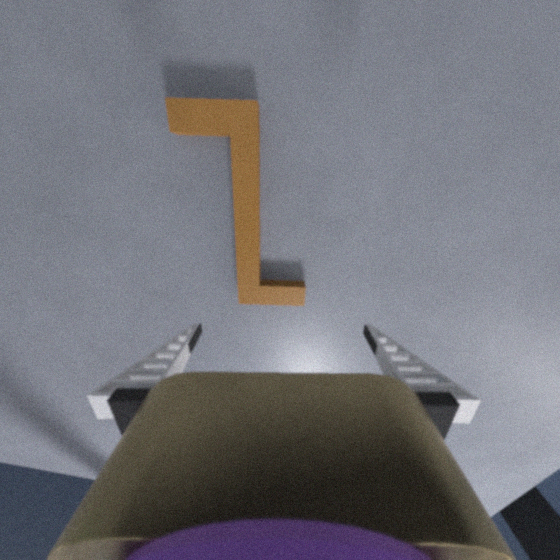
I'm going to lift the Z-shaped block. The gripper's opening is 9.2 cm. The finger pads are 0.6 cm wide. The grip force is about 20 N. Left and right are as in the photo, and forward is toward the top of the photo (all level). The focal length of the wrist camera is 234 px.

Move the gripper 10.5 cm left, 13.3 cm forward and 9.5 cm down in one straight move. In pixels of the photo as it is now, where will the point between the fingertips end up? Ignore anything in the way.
(136, 93)

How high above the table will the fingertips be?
0.1 cm

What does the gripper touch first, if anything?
The Z-shaped block

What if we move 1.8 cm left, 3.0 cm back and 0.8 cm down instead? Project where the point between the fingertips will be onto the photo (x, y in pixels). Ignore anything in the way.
(254, 358)

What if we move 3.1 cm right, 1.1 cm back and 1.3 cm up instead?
(340, 359)

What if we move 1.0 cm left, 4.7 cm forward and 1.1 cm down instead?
(263, 243)

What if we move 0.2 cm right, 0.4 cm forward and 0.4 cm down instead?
(285, 318)
